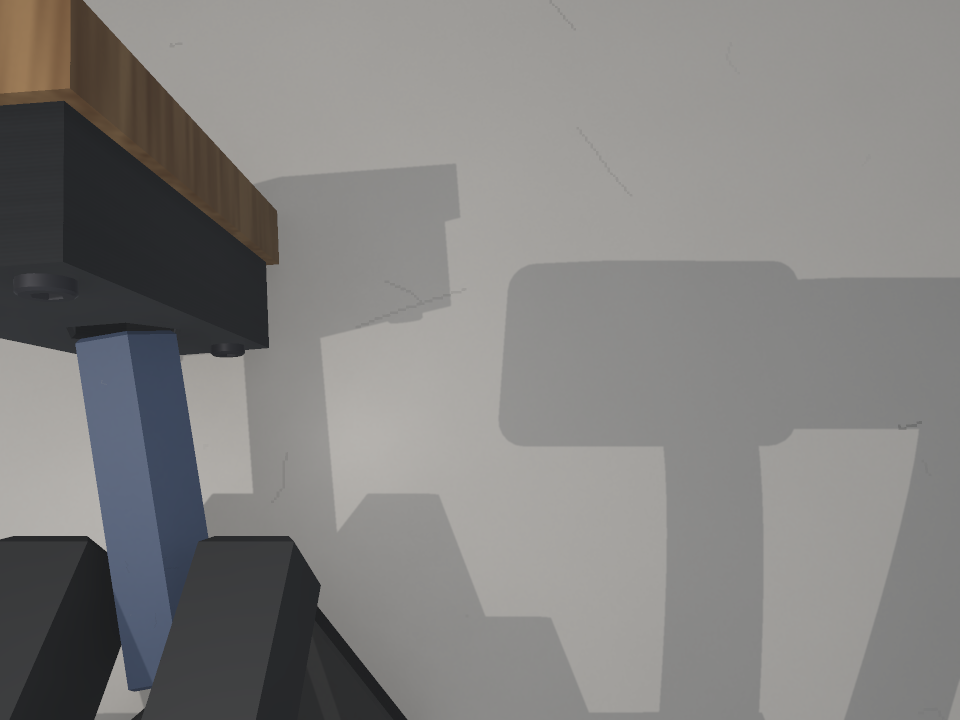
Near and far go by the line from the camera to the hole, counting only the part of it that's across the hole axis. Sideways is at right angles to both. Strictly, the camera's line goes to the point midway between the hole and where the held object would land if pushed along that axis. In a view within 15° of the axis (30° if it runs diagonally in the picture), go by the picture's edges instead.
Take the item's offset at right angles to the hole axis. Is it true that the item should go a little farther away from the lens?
Yes
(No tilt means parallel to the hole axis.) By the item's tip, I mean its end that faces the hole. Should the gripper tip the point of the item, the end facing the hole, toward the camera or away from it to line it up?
Away from it
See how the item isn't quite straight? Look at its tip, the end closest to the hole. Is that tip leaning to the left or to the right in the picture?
Left
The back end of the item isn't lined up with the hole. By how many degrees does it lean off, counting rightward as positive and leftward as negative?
+7.2°
